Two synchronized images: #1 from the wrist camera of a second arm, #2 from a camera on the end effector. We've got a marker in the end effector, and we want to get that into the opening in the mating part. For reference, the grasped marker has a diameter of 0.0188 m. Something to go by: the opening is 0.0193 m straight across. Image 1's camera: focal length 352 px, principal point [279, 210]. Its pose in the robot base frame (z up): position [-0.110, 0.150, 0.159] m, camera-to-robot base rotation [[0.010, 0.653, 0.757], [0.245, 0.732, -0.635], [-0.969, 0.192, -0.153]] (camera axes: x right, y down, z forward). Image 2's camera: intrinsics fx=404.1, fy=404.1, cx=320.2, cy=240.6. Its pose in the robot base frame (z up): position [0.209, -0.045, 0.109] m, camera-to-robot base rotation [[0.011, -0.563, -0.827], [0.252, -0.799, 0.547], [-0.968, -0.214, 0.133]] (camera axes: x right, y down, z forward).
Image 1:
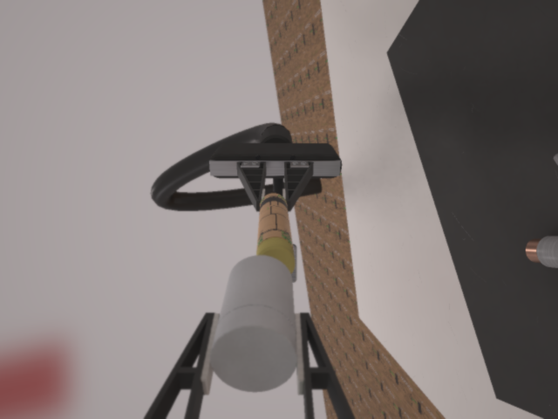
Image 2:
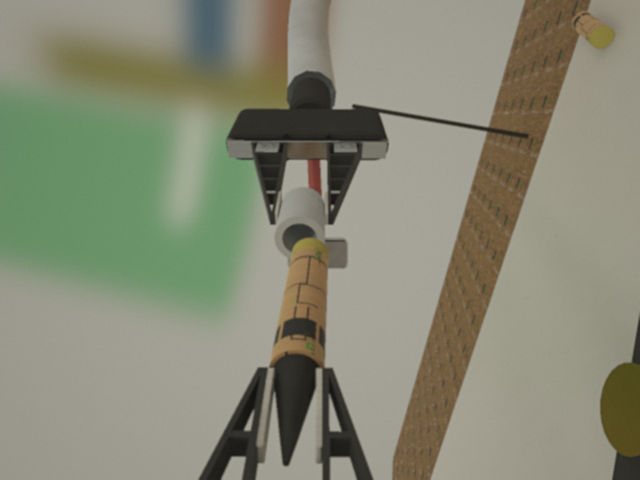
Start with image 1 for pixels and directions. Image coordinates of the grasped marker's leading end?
[275, 265]
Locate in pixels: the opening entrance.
[260, 283]
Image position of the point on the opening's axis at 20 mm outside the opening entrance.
[262, 259]
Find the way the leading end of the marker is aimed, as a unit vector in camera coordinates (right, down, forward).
[0.03, 0.34, -0.94]
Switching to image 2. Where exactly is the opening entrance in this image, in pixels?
[299, 239]
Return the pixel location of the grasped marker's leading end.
[310, 253]
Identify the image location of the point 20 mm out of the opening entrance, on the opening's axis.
[297, 257]
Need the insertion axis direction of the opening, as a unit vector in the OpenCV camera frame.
[0.01, -0.48, 0.88]
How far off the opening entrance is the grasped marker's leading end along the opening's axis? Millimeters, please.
14.5 mm
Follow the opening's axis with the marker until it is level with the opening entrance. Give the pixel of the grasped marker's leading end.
[311, 239]
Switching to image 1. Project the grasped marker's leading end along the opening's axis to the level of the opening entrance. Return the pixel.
[275, 282]
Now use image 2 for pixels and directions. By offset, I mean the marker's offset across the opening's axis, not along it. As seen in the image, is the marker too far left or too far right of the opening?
Too far right
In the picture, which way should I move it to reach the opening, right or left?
left
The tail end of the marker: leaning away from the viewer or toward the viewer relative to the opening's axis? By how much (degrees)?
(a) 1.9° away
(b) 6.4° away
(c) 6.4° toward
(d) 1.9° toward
d
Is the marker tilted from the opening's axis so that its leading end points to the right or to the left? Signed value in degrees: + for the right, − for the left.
1.7
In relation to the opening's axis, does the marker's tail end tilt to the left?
yes
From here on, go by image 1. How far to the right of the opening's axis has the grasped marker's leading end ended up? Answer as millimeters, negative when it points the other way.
6.3
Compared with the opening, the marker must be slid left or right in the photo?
Left
